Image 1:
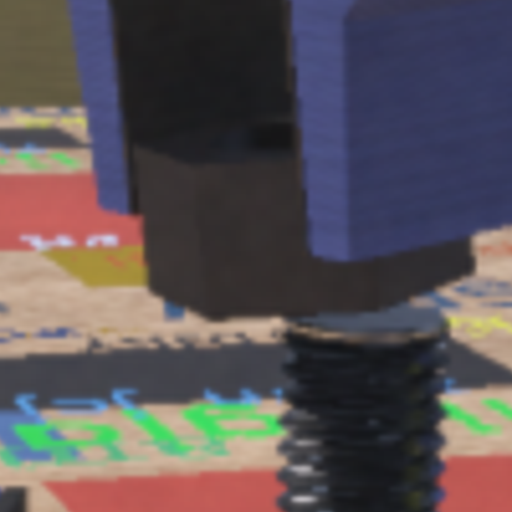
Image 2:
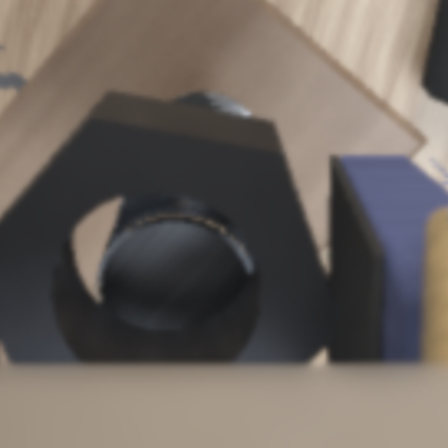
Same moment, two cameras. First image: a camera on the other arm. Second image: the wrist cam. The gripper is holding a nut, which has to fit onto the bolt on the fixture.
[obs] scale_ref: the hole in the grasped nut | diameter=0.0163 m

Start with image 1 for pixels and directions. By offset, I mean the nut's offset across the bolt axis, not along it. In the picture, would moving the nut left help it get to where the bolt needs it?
No
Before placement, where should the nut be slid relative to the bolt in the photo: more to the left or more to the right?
It should be slid more to the right.
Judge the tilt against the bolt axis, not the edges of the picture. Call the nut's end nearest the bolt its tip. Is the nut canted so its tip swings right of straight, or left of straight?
Right
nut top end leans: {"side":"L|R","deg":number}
{"side":"L","deg":6}
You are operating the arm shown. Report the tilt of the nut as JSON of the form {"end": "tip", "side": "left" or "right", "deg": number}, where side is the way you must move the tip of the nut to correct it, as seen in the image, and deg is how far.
{"end": "tip", "side": "left", "deg": 6}
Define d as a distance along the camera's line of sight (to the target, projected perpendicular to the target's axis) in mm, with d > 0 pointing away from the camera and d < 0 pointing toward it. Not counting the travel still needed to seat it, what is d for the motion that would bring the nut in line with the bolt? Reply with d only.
4.2
